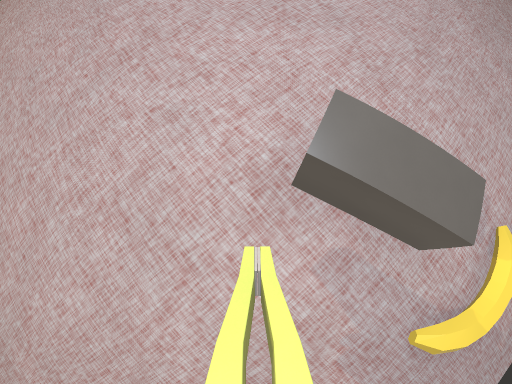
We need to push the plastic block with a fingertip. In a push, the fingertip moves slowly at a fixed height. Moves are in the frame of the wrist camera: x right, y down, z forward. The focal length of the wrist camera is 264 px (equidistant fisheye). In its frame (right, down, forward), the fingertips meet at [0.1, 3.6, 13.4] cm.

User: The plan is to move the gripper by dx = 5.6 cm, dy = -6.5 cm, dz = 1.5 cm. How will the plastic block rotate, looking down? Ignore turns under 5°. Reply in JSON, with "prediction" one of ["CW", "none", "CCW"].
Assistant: {"prediction": "CW"}

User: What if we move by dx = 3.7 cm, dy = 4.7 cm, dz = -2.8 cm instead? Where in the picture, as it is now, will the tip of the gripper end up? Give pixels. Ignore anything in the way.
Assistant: [334, 361]

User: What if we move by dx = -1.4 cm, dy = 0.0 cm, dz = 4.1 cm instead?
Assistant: [235, 245]

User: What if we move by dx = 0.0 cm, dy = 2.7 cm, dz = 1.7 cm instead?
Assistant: [257, 296]
